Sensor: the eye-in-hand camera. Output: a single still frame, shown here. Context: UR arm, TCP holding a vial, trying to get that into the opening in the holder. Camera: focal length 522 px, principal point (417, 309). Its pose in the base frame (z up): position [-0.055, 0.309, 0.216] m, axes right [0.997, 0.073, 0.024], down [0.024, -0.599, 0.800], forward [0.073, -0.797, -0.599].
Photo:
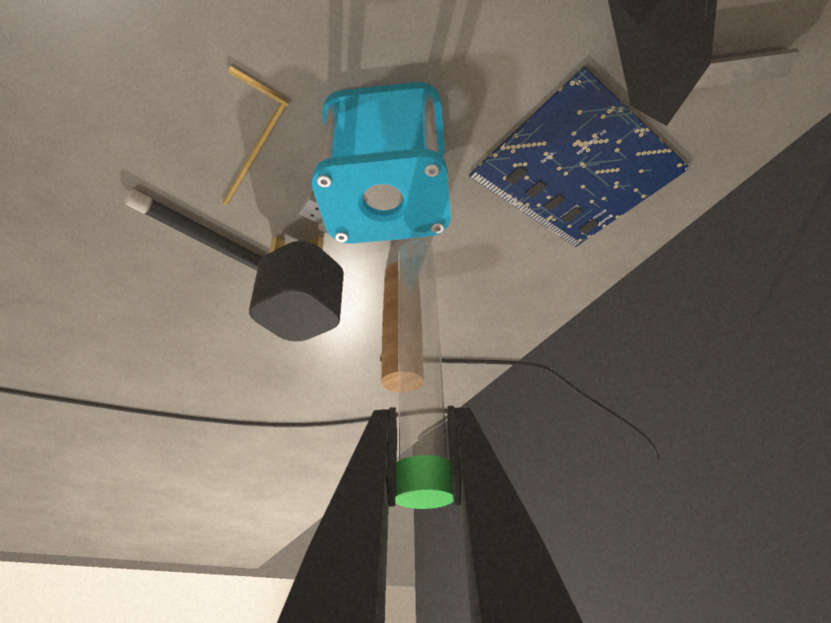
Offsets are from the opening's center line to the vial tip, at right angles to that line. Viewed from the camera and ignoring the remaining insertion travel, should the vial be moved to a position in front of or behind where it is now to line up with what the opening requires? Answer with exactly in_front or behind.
in_front

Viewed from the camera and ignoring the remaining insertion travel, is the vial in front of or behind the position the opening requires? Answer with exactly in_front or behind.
behind

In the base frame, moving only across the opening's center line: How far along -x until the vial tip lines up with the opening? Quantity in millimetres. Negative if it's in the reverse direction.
14.2

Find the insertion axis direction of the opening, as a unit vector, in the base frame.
[0.00, 0.00, -1.00]

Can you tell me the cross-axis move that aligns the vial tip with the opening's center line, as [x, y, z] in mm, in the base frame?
[-14.2, 19.7, 0.0]

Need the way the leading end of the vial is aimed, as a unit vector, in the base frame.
[0.00, 0.00, -1.00]
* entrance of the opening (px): (383, 203)
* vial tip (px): (416, 252)
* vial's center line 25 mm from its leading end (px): (418, 300)
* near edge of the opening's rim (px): (382, 187)
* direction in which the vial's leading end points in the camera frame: [-0.02, -0.80, 0.60]
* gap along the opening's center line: 6.7 mm
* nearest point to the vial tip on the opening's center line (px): (382, 215)
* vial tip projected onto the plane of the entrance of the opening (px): (416, 240)
